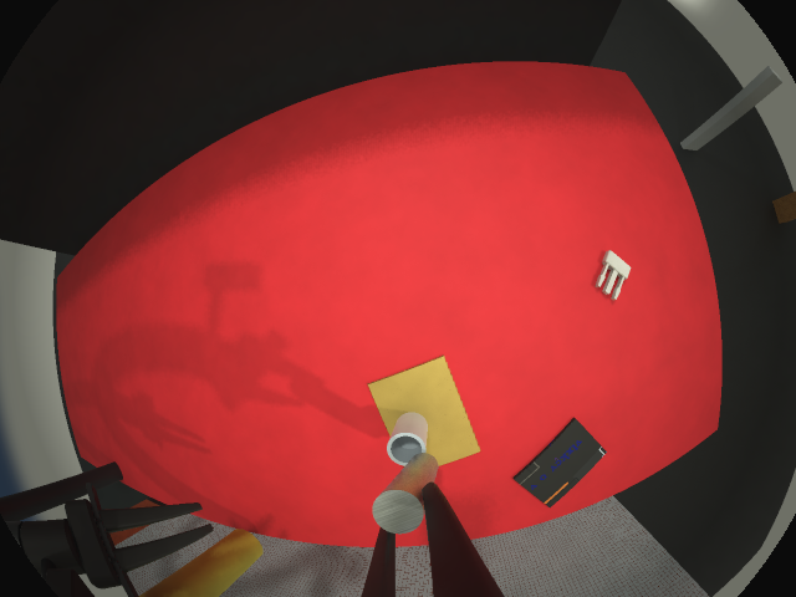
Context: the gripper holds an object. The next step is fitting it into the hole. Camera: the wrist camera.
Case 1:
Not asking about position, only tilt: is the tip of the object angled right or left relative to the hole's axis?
Right
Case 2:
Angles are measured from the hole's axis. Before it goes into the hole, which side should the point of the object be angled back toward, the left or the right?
It should be angled back toward the left.
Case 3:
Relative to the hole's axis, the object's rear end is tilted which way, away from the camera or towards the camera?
Towards
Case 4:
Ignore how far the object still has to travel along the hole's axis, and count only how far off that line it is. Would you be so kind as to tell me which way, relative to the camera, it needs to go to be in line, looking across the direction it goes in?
Toward the camera
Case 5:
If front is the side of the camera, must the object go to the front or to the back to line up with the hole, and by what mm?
To the front, 7.2 mm.
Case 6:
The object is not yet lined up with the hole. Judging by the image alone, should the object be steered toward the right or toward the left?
Toward the left
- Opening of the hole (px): x=406, y=449
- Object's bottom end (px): x=423, y=466
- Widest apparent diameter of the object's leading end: 30 px
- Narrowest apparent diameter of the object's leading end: 27 px
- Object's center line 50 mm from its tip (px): x=413, y=484
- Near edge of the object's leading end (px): x=426, y=453
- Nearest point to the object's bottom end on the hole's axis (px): x=404, y=456
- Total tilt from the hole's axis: 17.4 degrees
